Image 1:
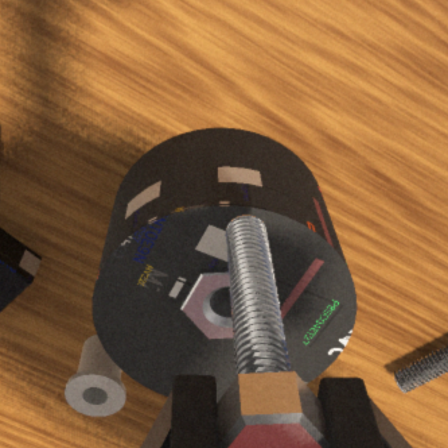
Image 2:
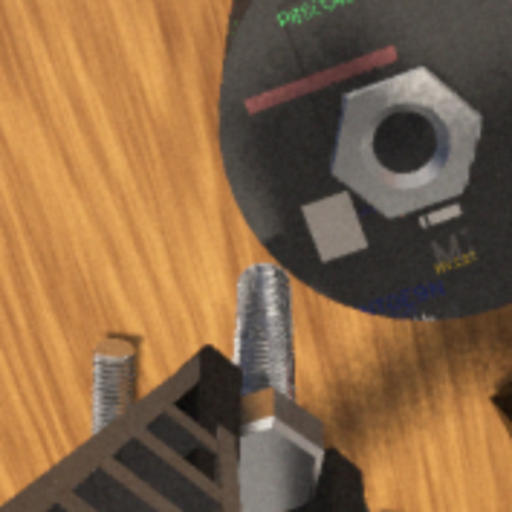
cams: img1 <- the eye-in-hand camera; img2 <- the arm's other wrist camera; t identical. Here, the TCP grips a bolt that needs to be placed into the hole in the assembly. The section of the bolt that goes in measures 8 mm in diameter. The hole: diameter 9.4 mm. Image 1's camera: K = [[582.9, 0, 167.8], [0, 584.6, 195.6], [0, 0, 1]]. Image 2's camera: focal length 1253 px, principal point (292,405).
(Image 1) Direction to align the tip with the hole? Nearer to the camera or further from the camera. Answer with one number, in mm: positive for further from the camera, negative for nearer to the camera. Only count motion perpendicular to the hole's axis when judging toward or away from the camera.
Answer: 26.6

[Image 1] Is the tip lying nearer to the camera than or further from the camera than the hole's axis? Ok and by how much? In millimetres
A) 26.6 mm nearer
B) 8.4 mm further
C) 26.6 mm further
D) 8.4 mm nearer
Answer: A

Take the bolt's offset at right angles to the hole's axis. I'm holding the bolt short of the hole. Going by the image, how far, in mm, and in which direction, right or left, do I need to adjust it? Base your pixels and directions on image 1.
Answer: 4.8 mm, left

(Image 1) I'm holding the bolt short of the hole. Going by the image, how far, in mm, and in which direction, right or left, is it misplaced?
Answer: 4.8 mm, right

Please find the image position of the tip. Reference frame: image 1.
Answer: (245,231)

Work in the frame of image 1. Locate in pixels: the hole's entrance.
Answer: (230,307)

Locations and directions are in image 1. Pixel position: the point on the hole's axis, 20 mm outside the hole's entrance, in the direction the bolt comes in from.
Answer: (234,374)

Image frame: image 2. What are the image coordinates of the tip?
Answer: (264,286)

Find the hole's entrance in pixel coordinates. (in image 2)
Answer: (405,146)

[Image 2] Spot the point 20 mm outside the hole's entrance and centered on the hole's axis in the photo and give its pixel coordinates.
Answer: (420,198)

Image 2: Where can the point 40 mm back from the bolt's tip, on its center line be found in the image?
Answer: (263,433)

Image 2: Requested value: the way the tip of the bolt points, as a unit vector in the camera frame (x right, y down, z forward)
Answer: [-0.01, -0.51, 0.86]

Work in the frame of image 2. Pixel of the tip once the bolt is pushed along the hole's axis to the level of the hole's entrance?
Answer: (264,262)

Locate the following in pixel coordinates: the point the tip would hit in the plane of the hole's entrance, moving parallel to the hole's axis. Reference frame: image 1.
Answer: (242,208)
